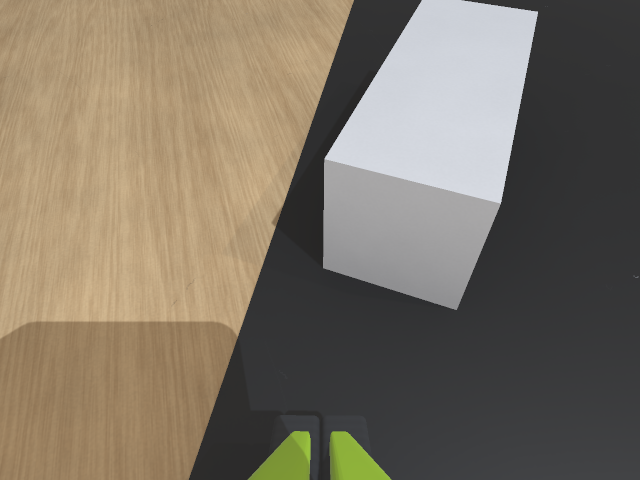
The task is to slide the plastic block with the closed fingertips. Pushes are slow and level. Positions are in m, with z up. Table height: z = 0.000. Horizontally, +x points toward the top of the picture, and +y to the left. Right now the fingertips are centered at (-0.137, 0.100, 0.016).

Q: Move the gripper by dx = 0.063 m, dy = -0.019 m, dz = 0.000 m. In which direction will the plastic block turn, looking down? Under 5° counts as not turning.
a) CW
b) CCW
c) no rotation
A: c

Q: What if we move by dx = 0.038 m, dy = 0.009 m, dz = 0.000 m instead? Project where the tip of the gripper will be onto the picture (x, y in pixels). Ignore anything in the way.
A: (286, 298)
